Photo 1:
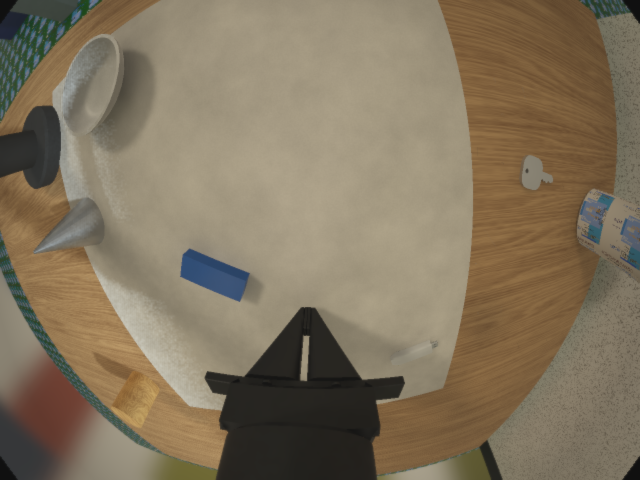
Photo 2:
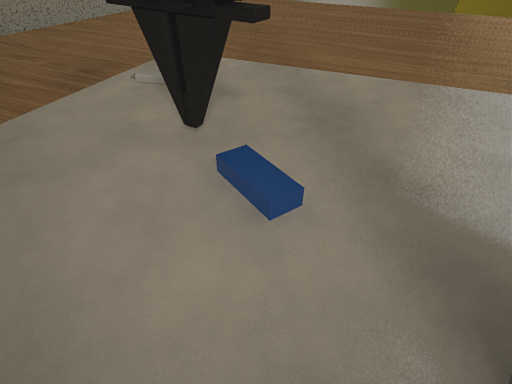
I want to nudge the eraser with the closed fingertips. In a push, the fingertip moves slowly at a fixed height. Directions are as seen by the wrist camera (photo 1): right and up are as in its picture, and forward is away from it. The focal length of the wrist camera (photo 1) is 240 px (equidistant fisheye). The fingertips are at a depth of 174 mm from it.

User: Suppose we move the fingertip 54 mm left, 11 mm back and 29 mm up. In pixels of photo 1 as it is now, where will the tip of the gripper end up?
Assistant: (231, 273)

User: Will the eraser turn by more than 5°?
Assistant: Yes.

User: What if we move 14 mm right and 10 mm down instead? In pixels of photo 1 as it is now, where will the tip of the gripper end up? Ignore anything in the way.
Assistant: (327, 323)

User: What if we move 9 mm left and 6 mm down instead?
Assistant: (296, 317)
